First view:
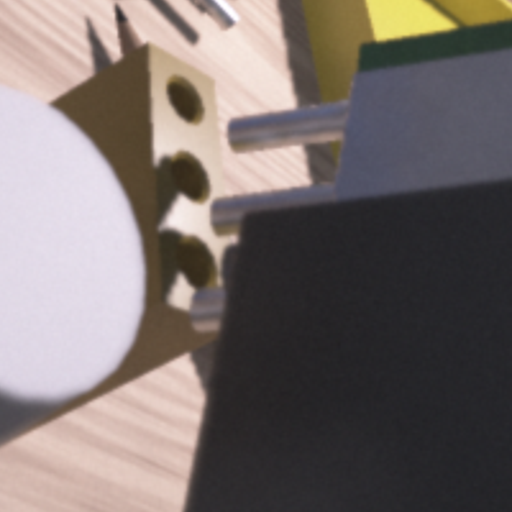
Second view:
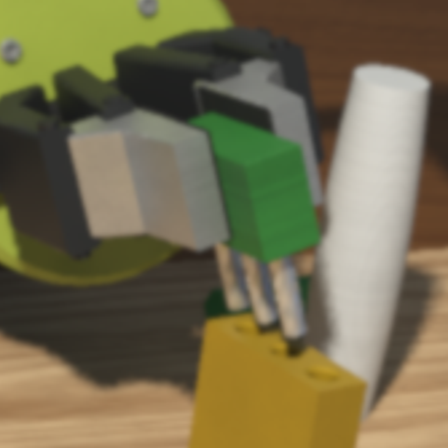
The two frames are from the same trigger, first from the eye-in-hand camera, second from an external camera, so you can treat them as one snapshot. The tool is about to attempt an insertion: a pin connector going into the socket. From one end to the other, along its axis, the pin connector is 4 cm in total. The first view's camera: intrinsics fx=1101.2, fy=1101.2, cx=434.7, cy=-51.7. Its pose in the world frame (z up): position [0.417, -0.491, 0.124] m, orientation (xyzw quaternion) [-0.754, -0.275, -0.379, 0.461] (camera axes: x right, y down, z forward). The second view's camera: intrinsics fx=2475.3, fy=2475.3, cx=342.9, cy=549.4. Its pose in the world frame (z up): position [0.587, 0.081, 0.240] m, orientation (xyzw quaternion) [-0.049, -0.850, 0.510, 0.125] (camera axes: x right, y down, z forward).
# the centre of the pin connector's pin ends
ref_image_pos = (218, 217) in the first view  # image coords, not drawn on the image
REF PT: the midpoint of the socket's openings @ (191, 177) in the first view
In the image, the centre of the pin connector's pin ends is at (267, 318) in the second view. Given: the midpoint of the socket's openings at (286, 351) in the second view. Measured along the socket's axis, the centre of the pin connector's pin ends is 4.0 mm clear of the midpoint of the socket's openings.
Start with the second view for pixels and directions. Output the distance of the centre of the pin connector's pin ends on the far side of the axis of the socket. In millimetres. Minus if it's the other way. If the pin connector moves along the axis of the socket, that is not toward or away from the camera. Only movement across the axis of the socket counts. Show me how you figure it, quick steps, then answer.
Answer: The second view: leading end at (267, 318), socket at (286, 351)
The first view: leading end at (218, 217), socket at (191, 177)
Let g be the gap along the axis, d the offset away from the second view's camera, and s the offset to the right in the second view
s ≈ -5.0 mm
In the second view it looks 6.0 mm out along the axis: 0.92 g + 0.38 d = 6.0
In the first view it looks 0.6 mm out along the axis: 0.84 g - 0.54 d - 0.09 s = 0.6
Solving: g = 4.0 mm, d = 6.0 mm
Final answer: 6.0

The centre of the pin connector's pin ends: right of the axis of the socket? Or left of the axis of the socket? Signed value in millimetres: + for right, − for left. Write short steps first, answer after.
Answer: Leading end at (267, 318), socket at (286, 351)
Gap along the axis ≈ 4.0 mm
Pushed straight in, it lands at (264, 336)
Its miss has a component of 23.9 px left
Scale that way ≈ 4.82 px/mm
Offset = 23.9 / 4.82 = 5.0 mm
Final answer: -5.0

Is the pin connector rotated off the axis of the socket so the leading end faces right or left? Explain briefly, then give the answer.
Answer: Leading end at (267, 318)
30 mm back along its center line: (237, 183)
If it were straight, that would be at (289, 182)
The difference has a component of 50.6 px left
At about 4.94 px/mm, that's 50.6 / 4.94 = 10.2 mm
Its back end leans asin(10.2 / 30) = 20° that way, so its leading end points right
Final answer: Right

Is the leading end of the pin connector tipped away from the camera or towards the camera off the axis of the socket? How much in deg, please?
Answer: 1° away

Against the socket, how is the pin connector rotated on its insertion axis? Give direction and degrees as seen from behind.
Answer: Clockwise 9°
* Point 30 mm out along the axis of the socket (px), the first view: (381, 70)
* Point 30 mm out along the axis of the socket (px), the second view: (308, 214)
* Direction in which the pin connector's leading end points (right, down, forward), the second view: [0.18, 0.87, 0.45]
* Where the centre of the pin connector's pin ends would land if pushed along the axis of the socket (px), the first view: (192, 230)
